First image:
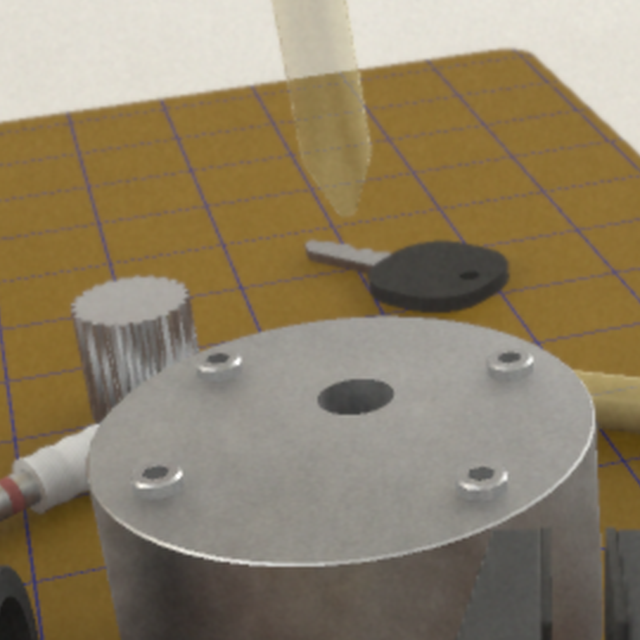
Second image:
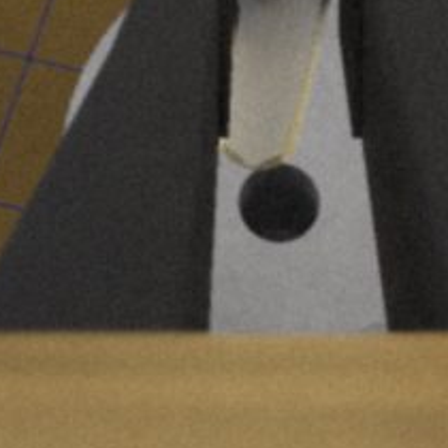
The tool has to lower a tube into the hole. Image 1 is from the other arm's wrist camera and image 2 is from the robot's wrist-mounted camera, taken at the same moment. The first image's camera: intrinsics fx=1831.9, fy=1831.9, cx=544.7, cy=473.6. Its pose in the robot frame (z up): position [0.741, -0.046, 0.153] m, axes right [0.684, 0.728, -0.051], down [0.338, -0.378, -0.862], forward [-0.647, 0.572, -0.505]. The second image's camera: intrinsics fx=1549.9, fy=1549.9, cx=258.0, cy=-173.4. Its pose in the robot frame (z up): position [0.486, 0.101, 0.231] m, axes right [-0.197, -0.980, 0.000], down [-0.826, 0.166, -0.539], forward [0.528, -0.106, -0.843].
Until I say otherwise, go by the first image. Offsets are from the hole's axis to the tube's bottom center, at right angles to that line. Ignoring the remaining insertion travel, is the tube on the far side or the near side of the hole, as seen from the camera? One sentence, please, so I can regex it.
It is on the far side.
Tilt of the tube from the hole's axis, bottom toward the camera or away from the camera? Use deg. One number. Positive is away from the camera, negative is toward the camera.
+1.9
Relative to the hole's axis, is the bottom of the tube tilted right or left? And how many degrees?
3.4 degrees right
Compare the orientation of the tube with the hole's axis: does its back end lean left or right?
left
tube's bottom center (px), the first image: (347, 213)
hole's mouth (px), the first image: (355, 396)
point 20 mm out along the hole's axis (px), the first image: (340, 265)
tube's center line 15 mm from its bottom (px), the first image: (328, 108)
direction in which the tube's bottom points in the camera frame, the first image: [0.10, 0.84, 0.54]
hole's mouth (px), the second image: (279, 202)
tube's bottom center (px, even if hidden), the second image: (252, 157)
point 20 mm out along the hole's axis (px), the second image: (280, 146)
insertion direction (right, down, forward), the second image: [0.00, 0.54, 0.84]
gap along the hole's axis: 26 mm
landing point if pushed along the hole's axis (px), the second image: (253, 227)
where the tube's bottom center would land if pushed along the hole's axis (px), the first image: (366, 380)
